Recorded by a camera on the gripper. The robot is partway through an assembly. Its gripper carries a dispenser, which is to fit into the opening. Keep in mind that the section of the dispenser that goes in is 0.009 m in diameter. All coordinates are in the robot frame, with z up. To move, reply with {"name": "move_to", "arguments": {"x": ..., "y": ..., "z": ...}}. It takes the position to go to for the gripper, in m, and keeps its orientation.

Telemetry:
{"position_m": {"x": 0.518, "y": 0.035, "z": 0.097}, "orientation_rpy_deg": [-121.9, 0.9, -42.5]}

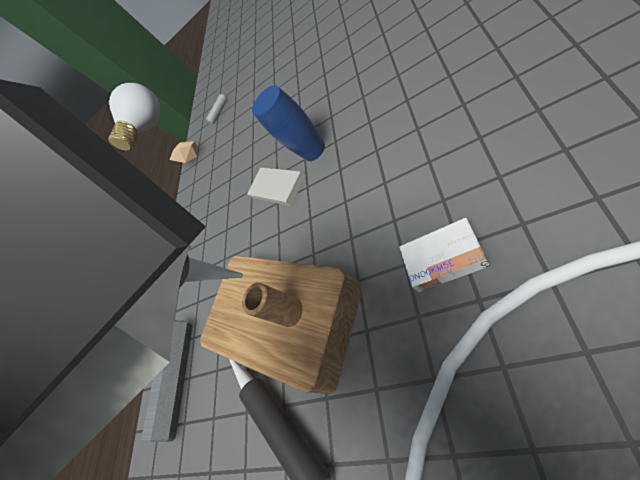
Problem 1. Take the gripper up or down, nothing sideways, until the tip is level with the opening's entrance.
{"name": "move_to", "arguments": {"x": 0.518, "y": 0.035, "z": 0.079}}

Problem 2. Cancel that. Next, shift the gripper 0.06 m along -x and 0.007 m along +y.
{"name": "move_to", "arguments": {"x": 0.458, "y": 0.042, "z": 0.097}}
